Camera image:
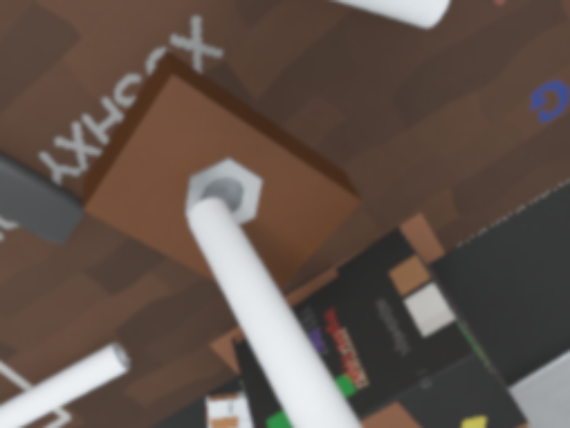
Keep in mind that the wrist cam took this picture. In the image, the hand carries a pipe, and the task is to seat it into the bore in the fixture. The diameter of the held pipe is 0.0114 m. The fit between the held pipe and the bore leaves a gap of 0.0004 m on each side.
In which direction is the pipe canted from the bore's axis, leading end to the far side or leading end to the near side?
Near side

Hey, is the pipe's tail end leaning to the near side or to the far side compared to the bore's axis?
Far side
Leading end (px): x=208, y=216
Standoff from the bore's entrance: 10 mm
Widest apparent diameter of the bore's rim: 43 px
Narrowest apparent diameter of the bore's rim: 37 px

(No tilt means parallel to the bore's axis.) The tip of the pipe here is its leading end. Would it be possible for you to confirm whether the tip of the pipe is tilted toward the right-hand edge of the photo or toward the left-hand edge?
It is tilted toward the left-hand edge.

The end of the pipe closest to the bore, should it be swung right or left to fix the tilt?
It should be swung right.
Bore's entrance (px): x=223, y=198
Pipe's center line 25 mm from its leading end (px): x=236, y=266
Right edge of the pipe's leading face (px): x=228, y=208
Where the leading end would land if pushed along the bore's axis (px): x=204, y=199
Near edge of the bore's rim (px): x=218, y=179
